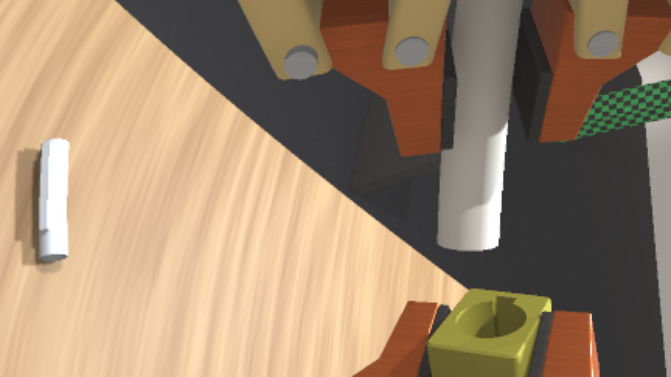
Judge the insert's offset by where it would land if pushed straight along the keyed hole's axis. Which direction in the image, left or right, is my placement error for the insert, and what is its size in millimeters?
Left, 3.1 mm

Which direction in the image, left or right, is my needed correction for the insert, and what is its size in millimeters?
Right, 3.1 mm

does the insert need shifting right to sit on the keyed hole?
yes

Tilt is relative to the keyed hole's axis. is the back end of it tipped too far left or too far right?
right

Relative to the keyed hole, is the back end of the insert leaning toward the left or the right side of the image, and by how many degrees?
Toward the right side, 6 degrees

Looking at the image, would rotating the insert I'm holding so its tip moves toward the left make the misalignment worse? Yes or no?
Yes

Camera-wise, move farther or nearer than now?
Nearer

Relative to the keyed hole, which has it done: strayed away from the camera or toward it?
away

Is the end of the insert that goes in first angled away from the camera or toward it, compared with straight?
toward

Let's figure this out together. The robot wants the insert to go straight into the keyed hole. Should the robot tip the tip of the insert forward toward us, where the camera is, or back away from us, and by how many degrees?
Back away from us, 9 degrees.
